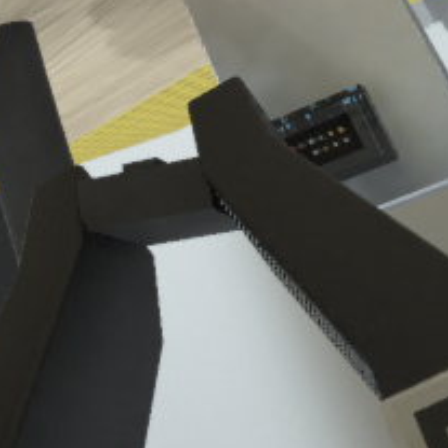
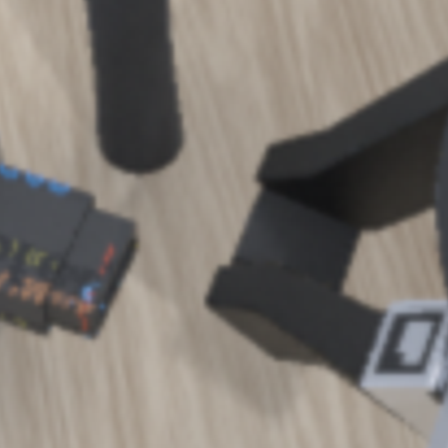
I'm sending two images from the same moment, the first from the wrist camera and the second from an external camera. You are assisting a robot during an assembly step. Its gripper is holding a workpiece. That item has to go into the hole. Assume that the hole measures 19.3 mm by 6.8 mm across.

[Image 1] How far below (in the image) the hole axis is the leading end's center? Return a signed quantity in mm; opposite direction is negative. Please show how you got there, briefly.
Leading end at [196, 215], hole at [307, 149]
Gap along the axis ≈ 20.7 mm
Pushed straight in, it lands at [222, 203]
Its miss has a component of 56.8 px down in the image
Scale that way ≈ 5.8 px/mm
Offset = 56.8 / 5.8 = 9.8 mm
Answer: 9.8

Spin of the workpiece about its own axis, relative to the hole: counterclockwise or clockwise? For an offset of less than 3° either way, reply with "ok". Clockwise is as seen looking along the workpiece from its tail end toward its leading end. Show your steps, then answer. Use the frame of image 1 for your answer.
Across its leading end, its midline runs from [193, 194] to [200, 237]
Matched to the hole, that would run from [190, 195] to [203, 236]
So it's rolled about 10° clockwise
Answer: Clockwise

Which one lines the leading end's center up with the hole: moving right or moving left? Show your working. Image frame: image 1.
Leading end at [196, 215], hole at [307, 149]
Gap along the axis ≈ 20.7 mm
Pushed straight in, it lands at [222, 203]
Its miss has a component of 89.1 px left
Scale that way ≈ 5.39 px/mm
Offset = 89.1 / 5.39 = 16.5 mm
Answer: Right

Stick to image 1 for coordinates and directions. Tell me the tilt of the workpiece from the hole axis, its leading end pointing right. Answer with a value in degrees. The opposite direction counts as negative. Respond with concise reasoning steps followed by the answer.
Leading end at [196, 215]
20 mm back along its center line: [149, 197]
If it were straight, that would be at [164, 231]
The difference has a component of 14.8 px left
At about 6.61 px/mm, that's 14.8 / 6.61 = 2.2 mm
Its tail end leans asin(2.2 / 20) = 6° that way, so its leading end points right
Answer: 6

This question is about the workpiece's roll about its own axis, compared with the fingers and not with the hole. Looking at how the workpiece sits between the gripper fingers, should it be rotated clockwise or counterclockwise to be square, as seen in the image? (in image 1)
Counterclockwise

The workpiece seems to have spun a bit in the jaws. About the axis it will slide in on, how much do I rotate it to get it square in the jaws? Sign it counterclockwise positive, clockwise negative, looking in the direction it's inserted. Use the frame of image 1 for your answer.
16°

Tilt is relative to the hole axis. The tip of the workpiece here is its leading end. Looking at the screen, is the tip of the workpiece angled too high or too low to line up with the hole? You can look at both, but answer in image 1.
Too low
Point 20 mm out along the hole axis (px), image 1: [293, 153]
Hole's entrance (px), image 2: [116, 281]
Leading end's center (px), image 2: [243, 229]
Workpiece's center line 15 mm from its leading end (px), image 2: [310, 258]
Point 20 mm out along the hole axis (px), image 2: [207, 311]
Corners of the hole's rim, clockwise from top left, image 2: [133, 234], [135, 251], [99, 328], [96, 312]
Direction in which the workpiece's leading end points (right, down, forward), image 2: [-0.92, -0.39, 0.07]
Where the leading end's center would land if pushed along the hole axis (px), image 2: [150, 199]

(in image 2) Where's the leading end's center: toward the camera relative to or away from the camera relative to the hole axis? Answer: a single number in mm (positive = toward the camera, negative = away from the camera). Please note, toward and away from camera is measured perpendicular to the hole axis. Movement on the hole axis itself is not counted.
-6.0

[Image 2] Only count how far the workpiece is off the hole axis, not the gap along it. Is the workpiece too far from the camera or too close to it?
Too far from the camera, by 6.0 mm.
